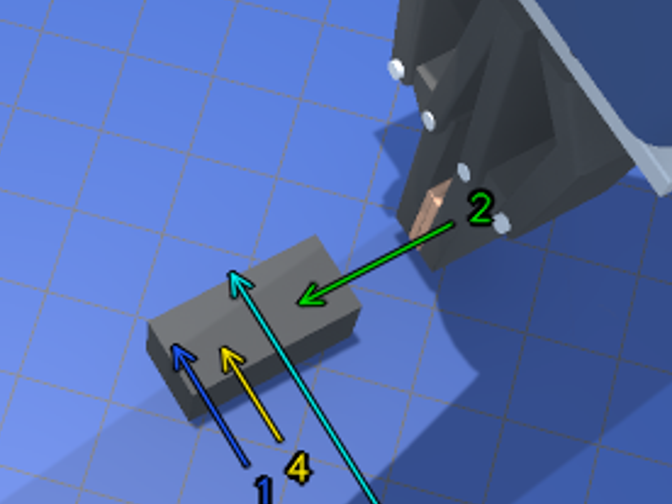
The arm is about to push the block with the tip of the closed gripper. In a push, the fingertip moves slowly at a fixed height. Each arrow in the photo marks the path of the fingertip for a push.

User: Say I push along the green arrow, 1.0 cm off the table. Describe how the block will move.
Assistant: It slides along with almost no turn.
